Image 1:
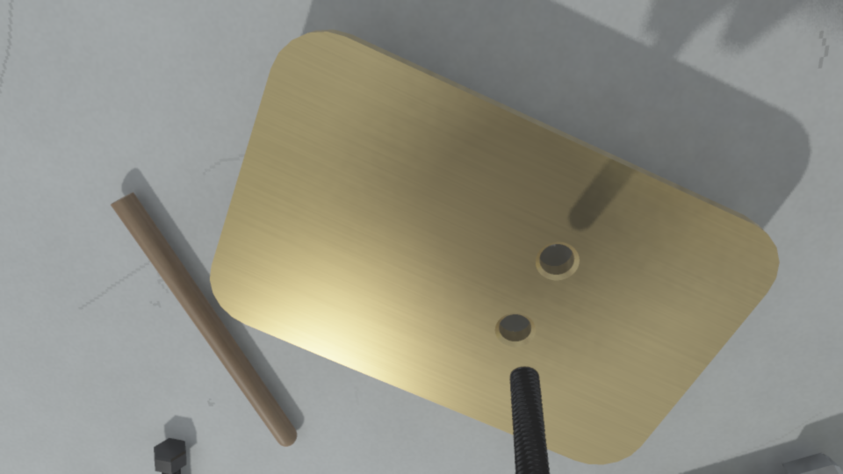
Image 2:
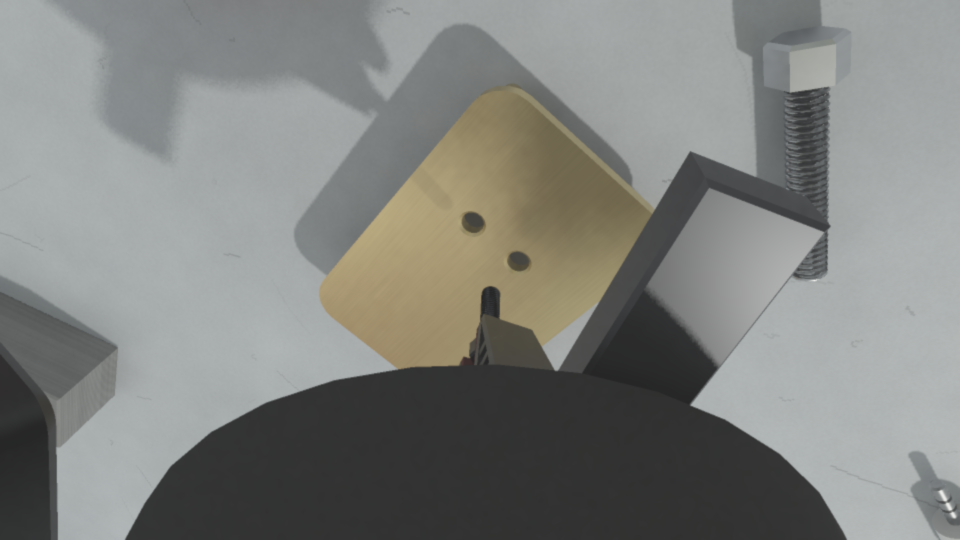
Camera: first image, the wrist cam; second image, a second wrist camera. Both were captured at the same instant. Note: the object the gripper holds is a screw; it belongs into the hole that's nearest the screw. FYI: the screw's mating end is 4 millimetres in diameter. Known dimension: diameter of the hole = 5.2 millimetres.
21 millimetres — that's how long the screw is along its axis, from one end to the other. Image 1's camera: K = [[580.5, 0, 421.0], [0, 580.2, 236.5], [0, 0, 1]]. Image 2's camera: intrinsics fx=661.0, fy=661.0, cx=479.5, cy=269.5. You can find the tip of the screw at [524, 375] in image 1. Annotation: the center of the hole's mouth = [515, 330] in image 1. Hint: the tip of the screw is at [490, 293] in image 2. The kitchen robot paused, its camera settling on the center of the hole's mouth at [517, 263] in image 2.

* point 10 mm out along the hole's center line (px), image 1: [518, 368]
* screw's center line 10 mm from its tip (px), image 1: [529, 440]
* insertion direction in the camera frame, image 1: [0.11, -0.41, 0.91]
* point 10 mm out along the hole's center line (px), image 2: [508, 286]
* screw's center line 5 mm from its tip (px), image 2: [490, 307]
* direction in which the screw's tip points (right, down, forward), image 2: [0.04, -0.55, 0.84]
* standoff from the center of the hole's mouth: 0.015 m
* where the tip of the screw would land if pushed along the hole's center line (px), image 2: [505, 257]
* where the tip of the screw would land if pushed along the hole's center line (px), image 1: [519, 314]
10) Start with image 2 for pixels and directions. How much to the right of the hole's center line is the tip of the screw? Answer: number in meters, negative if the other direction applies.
-0.003
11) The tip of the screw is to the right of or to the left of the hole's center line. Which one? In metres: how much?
0.003 m left
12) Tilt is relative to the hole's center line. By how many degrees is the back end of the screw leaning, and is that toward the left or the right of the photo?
11.7°, toward the right.
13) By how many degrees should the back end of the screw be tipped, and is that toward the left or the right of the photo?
11.7°, toward the left.
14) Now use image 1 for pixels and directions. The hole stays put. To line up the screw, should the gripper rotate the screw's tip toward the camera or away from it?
Rotate the tip 11.8° away from the camera.
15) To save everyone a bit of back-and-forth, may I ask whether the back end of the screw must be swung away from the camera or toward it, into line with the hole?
Toward
